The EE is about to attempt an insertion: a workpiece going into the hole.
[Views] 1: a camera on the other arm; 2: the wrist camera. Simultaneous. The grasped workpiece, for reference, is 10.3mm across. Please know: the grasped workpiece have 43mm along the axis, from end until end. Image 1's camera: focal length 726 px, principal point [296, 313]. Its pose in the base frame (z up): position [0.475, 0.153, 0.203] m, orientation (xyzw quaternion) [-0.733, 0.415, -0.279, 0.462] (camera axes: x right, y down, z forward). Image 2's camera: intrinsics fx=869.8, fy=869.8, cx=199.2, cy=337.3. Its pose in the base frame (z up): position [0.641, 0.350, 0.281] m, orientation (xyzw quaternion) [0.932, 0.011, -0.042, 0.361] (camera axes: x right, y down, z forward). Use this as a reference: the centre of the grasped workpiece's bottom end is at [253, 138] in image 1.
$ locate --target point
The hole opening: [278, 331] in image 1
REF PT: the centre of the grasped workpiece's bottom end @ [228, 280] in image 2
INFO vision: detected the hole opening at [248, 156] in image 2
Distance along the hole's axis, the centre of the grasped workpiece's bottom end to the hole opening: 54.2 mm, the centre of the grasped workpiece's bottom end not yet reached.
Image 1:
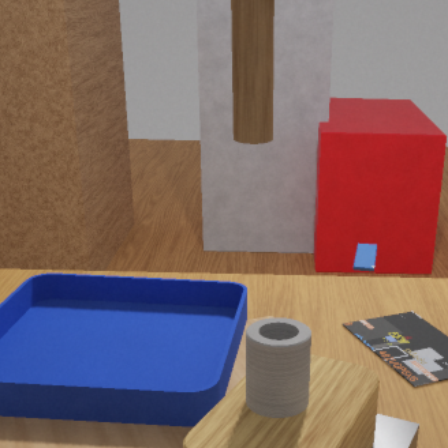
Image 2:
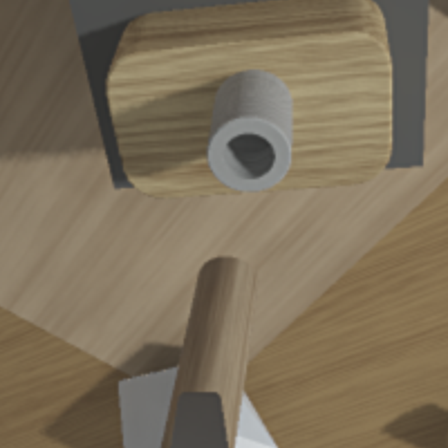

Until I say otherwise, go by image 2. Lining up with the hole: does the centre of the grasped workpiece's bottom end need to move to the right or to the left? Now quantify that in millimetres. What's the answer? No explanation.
Right, 2 mm
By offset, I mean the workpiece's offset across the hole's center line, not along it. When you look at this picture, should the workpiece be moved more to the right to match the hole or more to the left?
right
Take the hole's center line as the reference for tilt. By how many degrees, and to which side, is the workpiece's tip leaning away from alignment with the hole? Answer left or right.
3 degrees, right
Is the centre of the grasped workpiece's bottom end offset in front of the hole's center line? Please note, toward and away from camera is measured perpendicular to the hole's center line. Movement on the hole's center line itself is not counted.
Yes
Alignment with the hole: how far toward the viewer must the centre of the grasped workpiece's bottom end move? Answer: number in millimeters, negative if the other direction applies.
-8
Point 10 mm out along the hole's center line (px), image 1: [279, 299]
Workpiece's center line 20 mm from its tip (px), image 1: [252, 58]
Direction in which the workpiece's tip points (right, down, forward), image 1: [-0.02, 0.88, 0.47]
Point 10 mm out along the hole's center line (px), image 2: [246, 181]
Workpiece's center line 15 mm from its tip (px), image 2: [217, 340]
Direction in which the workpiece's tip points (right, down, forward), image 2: [0.14, -0.69, 0.71]
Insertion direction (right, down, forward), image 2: [0.09, -0.67, 0.74]
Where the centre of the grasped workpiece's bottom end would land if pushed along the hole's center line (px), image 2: [243, 123]
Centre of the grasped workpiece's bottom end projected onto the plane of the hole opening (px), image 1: [252, 326]
